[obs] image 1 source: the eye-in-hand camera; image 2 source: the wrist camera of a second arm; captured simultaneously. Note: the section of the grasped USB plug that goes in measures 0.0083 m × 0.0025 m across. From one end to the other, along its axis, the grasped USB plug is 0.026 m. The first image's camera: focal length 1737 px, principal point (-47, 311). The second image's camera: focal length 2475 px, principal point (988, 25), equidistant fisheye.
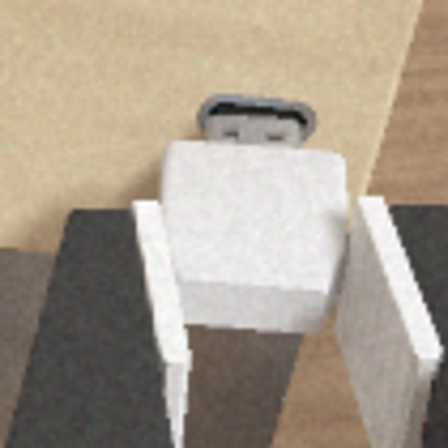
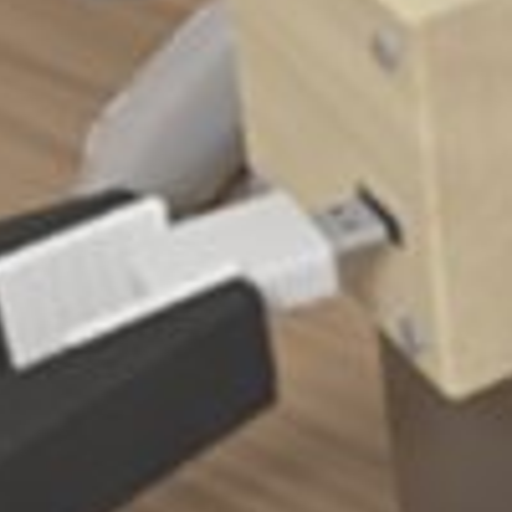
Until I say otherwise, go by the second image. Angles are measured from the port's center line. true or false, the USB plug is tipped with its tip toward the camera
true
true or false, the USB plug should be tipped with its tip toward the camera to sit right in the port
false
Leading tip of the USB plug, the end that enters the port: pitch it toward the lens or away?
Away
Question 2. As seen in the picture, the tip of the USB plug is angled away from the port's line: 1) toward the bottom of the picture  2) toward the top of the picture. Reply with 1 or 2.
1
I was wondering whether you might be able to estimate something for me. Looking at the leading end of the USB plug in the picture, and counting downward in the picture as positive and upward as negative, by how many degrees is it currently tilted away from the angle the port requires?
+3°
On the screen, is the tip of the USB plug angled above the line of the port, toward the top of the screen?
No
